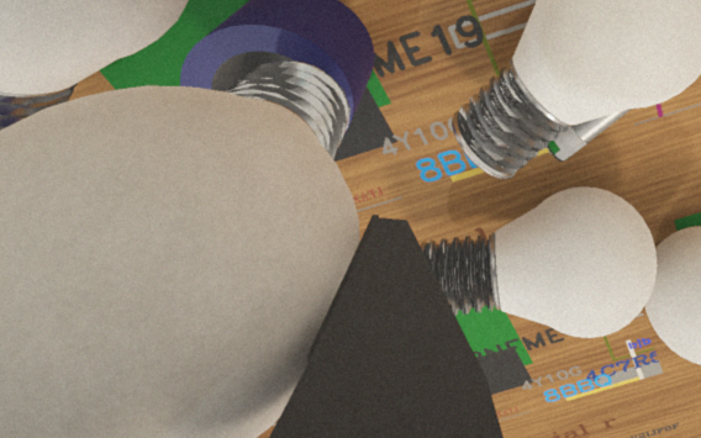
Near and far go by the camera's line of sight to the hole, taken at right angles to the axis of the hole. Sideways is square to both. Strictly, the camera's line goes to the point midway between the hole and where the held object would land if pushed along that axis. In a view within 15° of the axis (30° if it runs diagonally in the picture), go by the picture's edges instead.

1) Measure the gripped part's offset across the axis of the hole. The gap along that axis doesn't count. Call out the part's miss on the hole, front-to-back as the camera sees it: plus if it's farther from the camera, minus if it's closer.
-8.7 mm
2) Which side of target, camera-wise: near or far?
Near.
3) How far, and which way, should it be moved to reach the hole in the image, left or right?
6.1 mm left
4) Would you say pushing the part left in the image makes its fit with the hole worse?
No
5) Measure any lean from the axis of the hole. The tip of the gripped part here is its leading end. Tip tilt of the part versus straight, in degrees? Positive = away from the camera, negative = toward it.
+10°
